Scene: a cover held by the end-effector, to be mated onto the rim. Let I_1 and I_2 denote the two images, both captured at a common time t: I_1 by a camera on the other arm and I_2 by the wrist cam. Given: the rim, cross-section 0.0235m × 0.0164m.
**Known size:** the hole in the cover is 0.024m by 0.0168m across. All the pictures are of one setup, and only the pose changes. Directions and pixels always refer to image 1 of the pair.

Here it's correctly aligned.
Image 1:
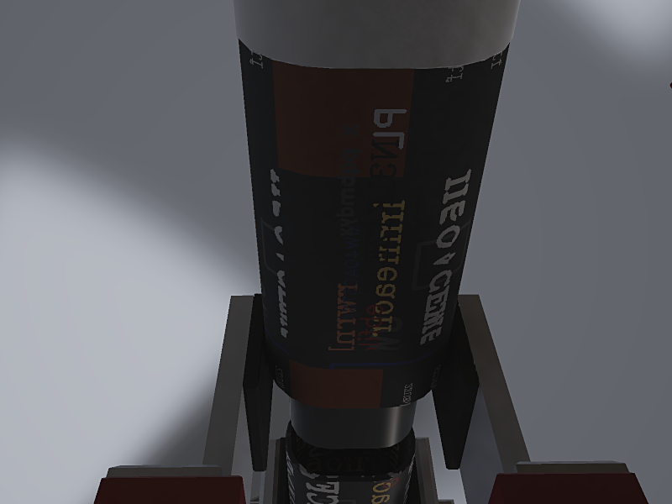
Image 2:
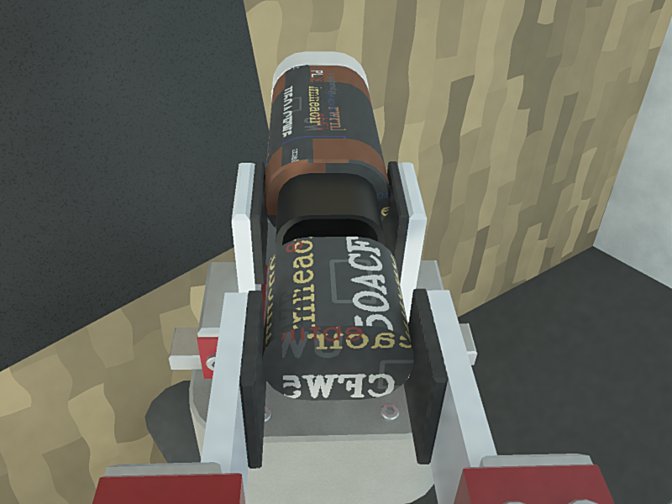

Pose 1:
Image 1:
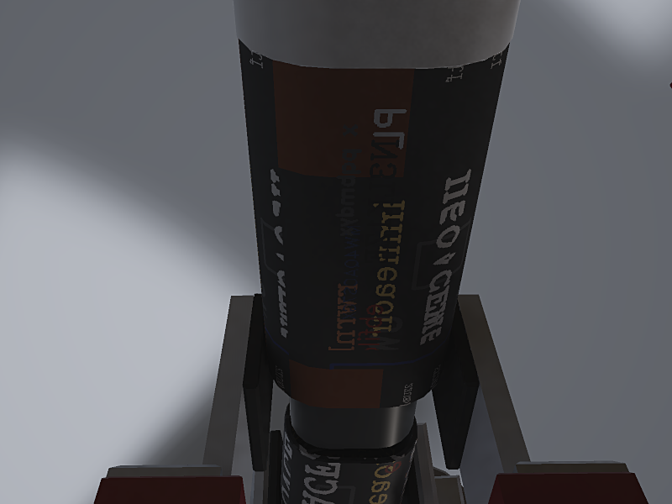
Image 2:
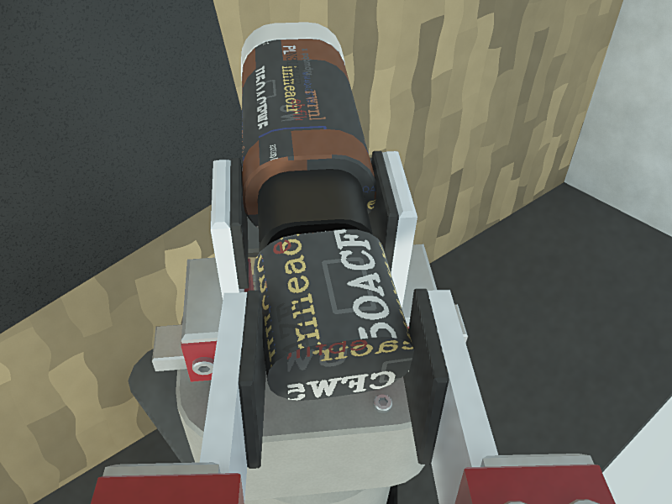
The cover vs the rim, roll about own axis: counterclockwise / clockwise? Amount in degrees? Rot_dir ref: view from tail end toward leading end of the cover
clockwise, 1°
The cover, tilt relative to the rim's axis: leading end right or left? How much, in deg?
right, 4°
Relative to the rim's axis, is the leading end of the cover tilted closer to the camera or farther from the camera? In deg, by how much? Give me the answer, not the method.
farther, 6°
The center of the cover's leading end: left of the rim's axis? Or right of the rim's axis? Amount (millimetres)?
0.0 mm
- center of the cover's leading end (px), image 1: [351, 420]
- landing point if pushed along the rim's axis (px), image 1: [351, 409]

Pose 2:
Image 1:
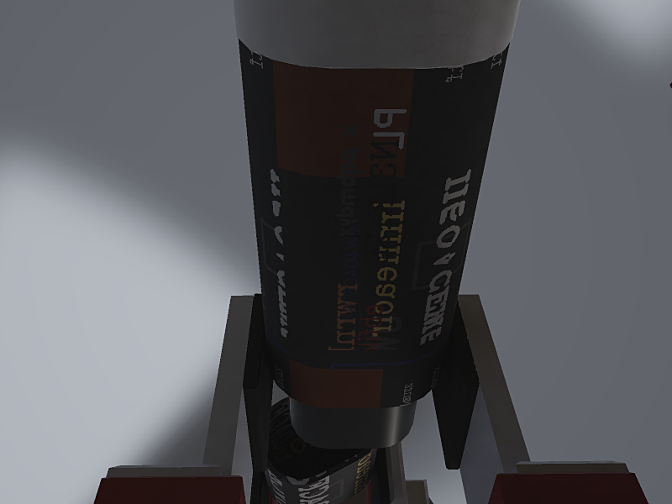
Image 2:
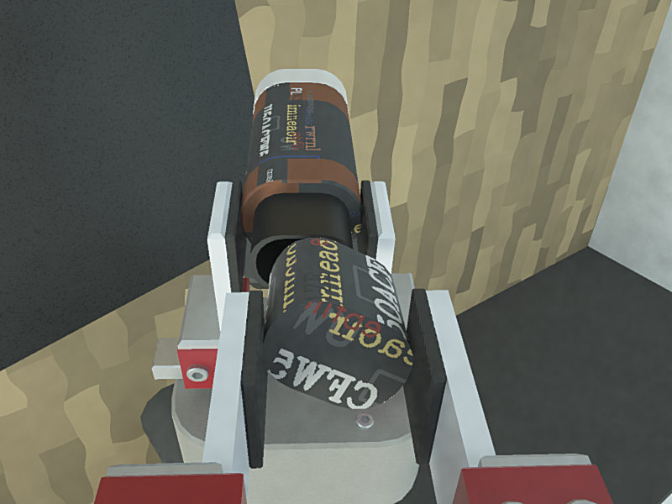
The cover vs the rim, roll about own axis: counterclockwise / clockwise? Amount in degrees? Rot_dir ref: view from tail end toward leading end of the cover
clockwise, 27°
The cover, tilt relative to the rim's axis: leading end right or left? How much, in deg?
0°
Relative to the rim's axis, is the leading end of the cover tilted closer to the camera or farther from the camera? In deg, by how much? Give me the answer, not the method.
closer, 12°
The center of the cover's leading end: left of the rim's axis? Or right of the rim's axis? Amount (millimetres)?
left, 6.5 mm
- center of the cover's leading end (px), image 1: [319, 428]
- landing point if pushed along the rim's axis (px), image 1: [318, 394]
